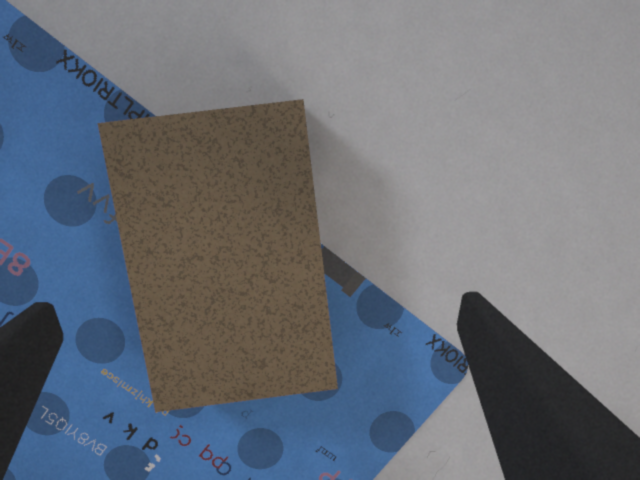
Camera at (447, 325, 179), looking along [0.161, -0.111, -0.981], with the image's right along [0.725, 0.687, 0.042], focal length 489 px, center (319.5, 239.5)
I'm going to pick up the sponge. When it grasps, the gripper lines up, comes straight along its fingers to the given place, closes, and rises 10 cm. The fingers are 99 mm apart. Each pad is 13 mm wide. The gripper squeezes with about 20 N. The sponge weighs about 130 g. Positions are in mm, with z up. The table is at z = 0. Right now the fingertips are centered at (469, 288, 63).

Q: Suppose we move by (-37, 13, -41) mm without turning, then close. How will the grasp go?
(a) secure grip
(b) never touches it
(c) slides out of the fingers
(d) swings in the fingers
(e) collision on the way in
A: a

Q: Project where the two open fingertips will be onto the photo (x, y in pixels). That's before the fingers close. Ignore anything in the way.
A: (52, 169) and (368, 165)
